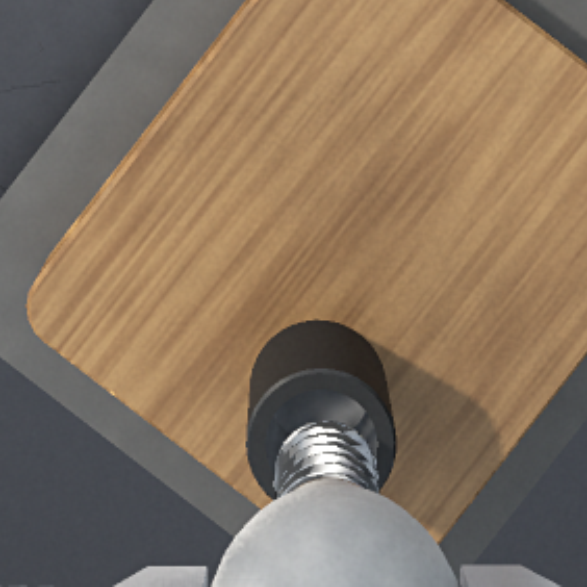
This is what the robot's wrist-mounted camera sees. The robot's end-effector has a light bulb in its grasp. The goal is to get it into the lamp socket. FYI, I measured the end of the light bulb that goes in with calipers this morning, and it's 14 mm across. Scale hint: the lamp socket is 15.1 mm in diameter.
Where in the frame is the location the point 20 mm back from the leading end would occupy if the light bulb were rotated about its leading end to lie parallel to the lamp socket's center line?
[331, 569]
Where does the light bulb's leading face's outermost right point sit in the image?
[375, 465]
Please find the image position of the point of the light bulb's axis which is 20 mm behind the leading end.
[331, 569]
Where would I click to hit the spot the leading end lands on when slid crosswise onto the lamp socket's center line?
[321, 445]
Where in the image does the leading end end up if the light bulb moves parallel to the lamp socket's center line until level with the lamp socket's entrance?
[325, 467]
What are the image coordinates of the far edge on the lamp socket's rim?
[324, 500]
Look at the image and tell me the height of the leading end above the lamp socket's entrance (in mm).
0 mm
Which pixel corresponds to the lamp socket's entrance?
[321, 445]
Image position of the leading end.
[325, 468]
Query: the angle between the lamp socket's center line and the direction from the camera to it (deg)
30°
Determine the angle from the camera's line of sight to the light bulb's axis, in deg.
30°
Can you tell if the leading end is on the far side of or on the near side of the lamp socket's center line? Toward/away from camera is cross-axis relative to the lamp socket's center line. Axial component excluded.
Far side
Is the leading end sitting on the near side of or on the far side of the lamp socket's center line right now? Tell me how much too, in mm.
Far side, 3 mm
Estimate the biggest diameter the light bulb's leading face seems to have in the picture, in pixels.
100 px
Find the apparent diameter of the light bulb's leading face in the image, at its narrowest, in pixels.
98 px
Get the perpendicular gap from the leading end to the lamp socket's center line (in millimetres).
3 mm
